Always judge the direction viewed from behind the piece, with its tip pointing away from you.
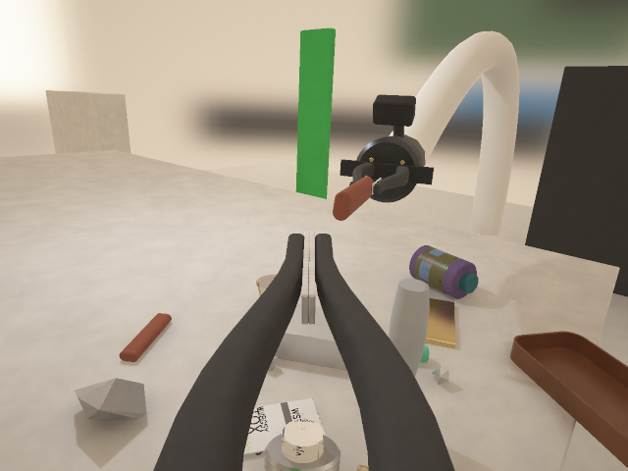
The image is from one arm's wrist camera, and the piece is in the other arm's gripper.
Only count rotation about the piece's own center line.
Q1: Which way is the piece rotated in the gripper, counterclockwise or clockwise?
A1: counterclockwise
